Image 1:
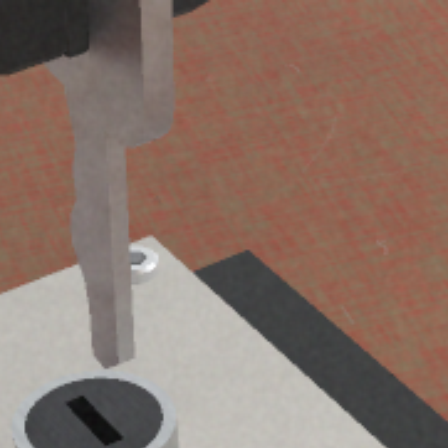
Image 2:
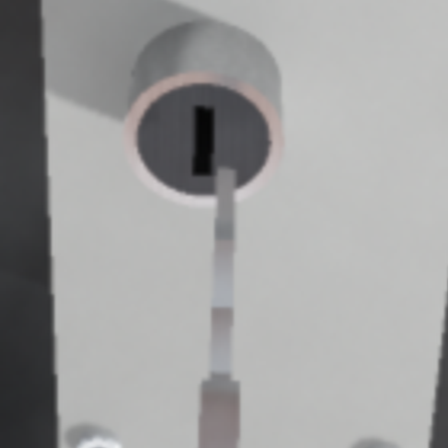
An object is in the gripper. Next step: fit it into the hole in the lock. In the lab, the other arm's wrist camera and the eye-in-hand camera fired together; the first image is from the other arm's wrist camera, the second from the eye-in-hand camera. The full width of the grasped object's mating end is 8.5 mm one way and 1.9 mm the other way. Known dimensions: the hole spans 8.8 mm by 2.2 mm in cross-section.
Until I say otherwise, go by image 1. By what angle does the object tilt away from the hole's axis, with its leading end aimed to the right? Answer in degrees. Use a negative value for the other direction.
-3

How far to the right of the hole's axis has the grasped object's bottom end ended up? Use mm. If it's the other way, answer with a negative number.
2.2

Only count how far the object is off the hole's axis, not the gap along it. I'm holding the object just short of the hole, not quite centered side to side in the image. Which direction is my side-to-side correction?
Leftward.

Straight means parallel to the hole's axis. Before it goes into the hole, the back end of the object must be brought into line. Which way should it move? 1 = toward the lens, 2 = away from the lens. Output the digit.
2

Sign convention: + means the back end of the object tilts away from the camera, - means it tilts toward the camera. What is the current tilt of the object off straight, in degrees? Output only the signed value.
-7

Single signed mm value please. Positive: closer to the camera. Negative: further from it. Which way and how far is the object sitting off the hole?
-1.3

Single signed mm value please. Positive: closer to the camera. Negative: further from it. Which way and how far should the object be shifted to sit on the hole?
1.3

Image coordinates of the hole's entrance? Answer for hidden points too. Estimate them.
[93, 420]

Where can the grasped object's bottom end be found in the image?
[106, 358]

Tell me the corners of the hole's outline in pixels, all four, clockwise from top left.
[64, 403], [82, 395], [124, 438], [105, 447]

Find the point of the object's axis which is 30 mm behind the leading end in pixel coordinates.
[90, 107]

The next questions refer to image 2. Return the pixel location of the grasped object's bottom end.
[226, 178]

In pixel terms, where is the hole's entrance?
[203, 141]

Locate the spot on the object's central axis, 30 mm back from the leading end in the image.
[218, 434]

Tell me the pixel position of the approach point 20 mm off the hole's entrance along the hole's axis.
[197, 264]

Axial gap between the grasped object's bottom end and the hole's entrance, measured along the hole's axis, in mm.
6.7 mm

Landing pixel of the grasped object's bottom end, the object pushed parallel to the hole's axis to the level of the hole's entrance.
[226, 140]

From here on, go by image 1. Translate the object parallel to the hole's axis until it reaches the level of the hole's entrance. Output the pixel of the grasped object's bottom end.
[113, 411]

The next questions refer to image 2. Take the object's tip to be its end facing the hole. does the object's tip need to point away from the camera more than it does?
yes

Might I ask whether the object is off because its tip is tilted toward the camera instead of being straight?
Yes
